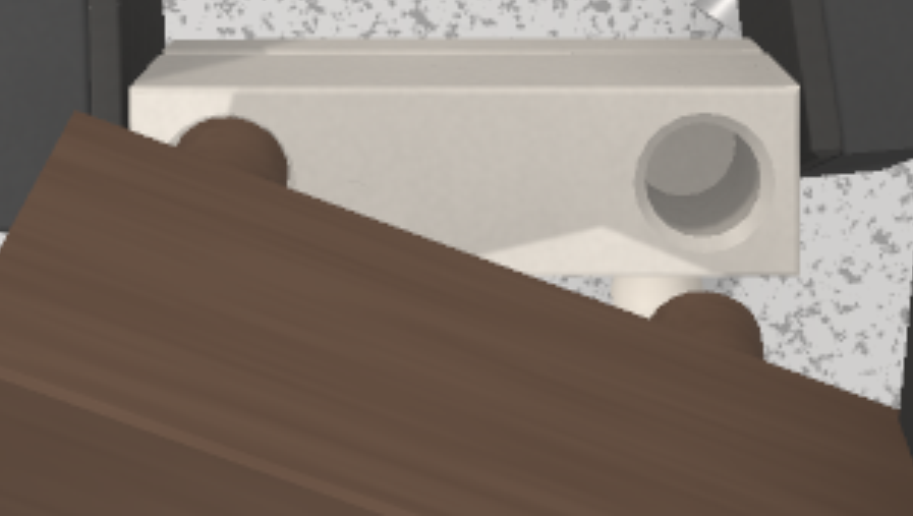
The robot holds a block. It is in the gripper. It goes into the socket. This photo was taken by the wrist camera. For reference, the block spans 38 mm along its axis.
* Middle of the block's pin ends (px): (468, 250)
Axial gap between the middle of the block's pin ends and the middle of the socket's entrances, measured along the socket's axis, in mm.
Unclear when looking along the axis: probably 4 to 18 mm. A side view would help.
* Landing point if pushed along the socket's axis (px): (467, 225)
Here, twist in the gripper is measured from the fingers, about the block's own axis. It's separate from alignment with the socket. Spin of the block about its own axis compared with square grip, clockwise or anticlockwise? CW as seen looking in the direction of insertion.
Clockwise
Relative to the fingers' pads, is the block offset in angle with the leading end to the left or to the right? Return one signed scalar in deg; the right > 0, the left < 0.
+4.5
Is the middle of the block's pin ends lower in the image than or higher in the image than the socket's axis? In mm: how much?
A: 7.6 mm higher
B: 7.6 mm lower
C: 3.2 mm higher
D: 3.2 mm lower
D
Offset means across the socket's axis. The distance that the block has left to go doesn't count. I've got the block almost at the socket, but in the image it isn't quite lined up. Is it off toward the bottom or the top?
bottom
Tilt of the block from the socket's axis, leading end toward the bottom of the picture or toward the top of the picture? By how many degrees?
17.1 degrees up
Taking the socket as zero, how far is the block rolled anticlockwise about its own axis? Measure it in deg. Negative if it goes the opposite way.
-21.3
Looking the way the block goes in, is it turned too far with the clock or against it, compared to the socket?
With it
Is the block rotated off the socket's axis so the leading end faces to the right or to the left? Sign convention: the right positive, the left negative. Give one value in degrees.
+4.0
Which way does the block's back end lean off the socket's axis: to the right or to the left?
Left
